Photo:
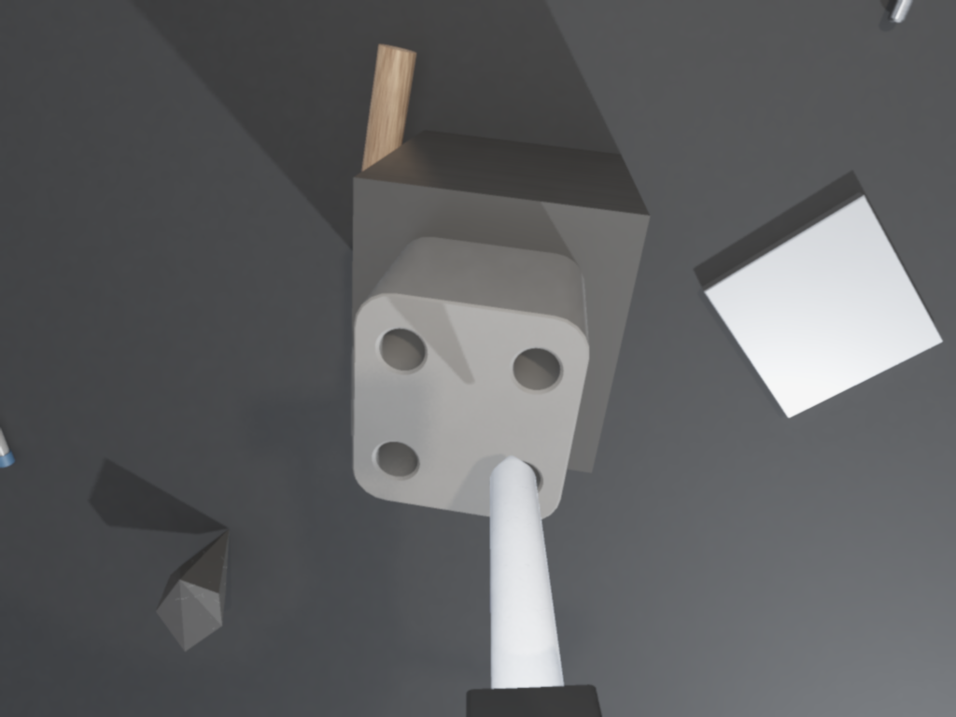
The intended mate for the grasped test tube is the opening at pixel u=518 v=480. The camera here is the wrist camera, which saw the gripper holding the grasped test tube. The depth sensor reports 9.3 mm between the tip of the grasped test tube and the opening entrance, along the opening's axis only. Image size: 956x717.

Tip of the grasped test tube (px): (511, 460)
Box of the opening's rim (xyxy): [496, 462, 540, 497]
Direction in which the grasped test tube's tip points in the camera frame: [0.01, -0.34, 0.94]
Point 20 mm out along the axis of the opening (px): (513, 528)
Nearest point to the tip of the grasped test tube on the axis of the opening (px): (516, 501)
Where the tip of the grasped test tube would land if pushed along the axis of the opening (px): (513, 440)
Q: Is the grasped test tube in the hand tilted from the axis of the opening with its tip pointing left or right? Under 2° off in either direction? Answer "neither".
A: Left
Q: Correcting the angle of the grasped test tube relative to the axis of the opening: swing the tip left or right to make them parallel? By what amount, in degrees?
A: 6° right
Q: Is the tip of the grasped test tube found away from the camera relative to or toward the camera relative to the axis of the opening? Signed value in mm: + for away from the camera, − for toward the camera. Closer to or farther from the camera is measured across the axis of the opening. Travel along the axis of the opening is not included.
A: -13.2
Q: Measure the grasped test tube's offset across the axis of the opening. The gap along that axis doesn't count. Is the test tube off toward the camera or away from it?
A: toward
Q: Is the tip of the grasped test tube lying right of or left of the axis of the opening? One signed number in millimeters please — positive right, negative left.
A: -2.5
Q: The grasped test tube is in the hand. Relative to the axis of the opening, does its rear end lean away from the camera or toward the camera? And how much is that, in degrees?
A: 7° toward
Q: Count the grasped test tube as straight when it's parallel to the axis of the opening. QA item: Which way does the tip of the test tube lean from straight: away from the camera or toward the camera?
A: The tip leans 7° away from the camera.
